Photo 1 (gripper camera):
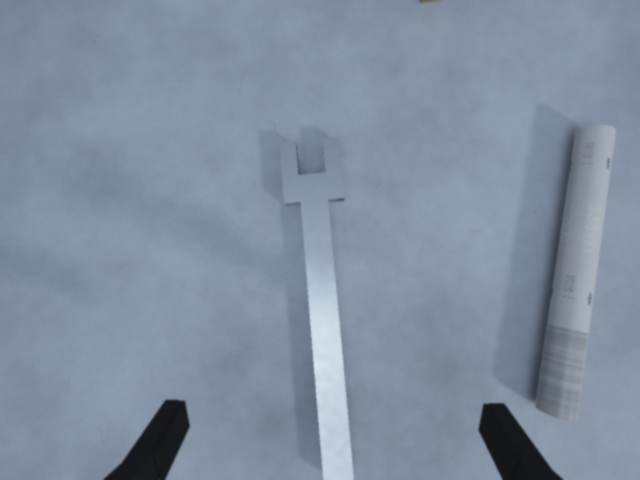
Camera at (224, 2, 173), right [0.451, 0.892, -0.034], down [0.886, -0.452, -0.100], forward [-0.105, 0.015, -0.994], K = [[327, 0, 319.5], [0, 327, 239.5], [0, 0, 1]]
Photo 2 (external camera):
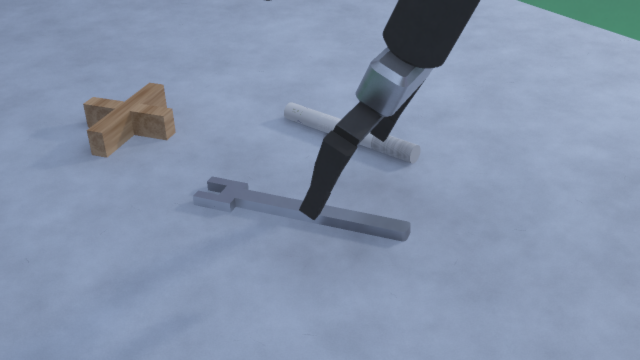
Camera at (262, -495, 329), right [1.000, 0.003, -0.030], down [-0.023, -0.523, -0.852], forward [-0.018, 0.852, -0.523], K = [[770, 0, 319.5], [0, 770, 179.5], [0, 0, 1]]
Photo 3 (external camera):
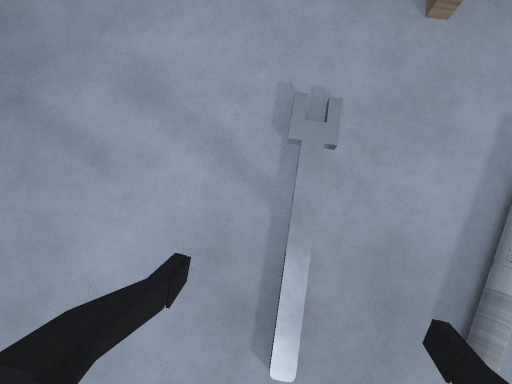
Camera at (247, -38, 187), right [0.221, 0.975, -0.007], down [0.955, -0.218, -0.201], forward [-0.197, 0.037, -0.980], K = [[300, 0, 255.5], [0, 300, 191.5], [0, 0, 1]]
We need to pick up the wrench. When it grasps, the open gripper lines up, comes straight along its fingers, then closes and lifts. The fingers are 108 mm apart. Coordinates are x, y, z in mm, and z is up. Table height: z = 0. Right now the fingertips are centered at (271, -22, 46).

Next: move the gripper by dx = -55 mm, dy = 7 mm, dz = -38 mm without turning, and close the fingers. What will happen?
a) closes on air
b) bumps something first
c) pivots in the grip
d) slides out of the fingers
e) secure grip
e

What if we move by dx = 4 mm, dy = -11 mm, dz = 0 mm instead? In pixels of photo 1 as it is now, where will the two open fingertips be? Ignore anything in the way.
(165, 436) and (458, 440)

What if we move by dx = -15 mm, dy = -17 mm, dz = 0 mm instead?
(132, 396) and (419, 398)

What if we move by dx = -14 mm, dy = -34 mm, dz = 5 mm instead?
(83, 424) and (381, 428)
